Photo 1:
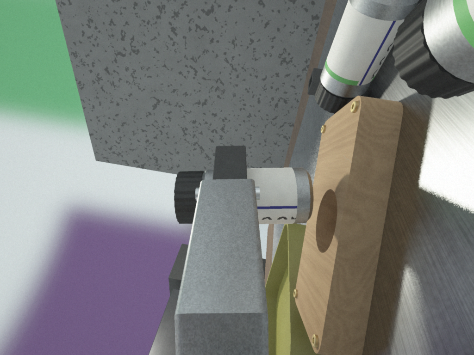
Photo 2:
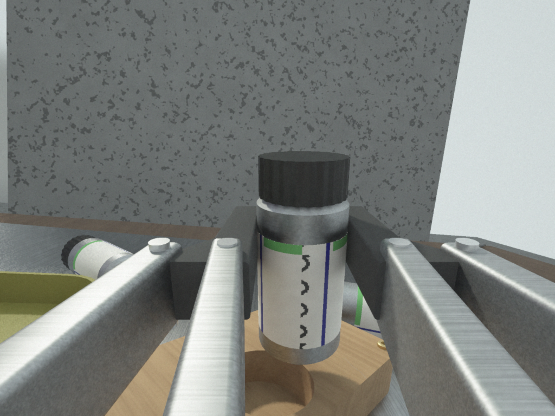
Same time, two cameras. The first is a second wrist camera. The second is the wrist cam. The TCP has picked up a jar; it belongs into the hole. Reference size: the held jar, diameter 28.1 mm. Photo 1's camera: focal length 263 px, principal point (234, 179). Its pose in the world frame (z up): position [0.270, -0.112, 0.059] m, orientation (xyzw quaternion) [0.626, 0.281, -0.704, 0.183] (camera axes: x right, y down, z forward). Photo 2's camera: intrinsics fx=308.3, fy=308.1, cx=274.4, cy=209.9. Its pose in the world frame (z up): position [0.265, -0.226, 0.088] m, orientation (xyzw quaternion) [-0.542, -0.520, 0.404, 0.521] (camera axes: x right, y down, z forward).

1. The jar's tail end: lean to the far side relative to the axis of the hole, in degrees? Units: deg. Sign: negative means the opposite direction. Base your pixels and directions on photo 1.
-1

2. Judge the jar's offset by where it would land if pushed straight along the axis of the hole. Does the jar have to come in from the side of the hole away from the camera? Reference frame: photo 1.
No

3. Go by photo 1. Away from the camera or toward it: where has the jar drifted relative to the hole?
Toward it

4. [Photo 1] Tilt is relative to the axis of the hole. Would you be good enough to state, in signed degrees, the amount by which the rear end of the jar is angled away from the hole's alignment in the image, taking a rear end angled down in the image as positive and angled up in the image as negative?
+11°

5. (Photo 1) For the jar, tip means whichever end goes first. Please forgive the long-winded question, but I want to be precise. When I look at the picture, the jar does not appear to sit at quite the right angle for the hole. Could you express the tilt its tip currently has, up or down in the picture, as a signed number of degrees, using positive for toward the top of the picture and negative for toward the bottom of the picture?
+11°

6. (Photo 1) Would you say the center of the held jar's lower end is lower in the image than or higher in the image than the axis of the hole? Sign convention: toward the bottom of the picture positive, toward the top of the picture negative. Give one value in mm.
-11.2

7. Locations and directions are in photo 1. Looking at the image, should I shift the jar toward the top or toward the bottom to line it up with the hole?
Shift it toward the bottom of the image.
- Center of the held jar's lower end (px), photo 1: (306, 195)
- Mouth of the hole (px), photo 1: (325, 220)
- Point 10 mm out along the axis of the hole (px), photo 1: (305, 217)
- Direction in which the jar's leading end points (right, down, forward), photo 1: [1.00, -0.02, -0.02]
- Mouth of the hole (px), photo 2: (266, 378)
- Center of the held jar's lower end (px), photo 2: (298, 338)
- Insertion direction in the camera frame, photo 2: [-0.10, 0.99, 0.13]
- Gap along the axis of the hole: 12.1 mm
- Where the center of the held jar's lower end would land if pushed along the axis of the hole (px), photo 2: (294, 370)
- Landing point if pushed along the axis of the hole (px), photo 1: (331, 199)
